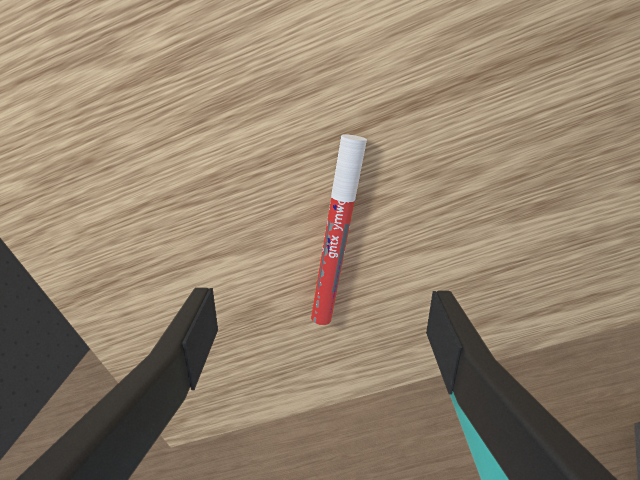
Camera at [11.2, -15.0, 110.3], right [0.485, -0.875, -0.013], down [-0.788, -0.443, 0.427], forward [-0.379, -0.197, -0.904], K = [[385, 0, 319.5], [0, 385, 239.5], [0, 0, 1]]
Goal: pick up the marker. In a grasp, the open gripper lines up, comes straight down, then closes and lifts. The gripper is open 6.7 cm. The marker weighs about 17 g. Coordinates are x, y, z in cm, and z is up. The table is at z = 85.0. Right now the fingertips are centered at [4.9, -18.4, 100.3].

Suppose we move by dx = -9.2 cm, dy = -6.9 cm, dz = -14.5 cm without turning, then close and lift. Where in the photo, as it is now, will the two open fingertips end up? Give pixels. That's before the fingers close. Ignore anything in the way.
[300, 321] and [386, 322]

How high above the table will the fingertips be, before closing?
0.8 cm

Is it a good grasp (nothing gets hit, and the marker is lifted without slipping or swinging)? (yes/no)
yes

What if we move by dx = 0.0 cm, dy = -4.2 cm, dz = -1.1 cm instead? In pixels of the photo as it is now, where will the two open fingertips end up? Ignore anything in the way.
[332, 339] and [517, 341]

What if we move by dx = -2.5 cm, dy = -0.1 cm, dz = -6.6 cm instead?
[232, 268] and [368, 270]
